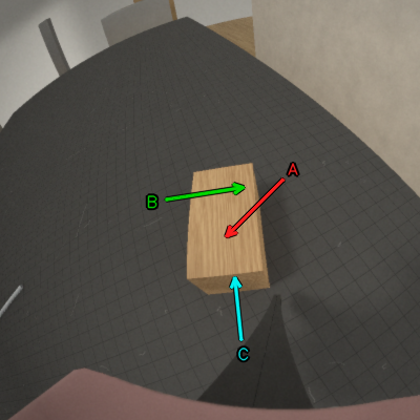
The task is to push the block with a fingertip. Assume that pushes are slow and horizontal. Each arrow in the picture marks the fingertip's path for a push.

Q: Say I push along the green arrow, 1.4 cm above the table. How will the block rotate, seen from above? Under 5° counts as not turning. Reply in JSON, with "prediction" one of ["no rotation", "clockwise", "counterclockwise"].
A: {"prediction": "clockwise"}

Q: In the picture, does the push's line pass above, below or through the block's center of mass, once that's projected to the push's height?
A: Above it

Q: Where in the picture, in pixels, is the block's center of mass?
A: (228, 228)

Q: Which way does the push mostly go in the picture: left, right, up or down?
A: right

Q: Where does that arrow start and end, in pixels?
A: From (166, 199) to (242, 187)
